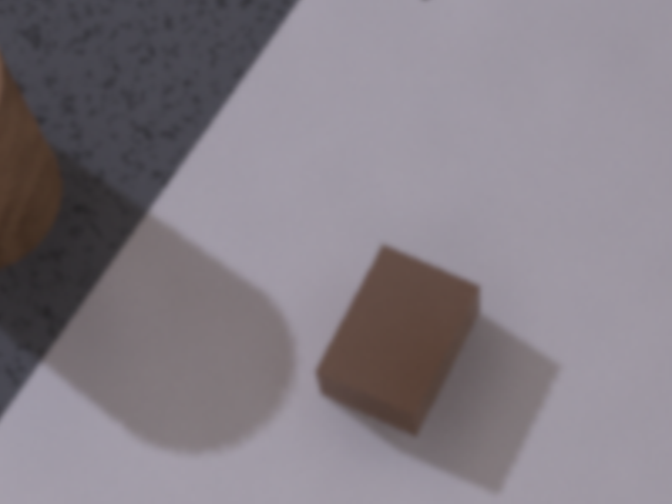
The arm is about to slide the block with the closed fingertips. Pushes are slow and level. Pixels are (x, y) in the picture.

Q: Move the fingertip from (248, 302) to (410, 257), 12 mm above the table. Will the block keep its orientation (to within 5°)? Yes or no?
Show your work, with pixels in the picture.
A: In the picture, it goes mostly right.
The center of mass is at (399, 340).
The push's line passes above the center of mass.
Pushing right, above the center of mass, turns it clockwise.
Answer: No
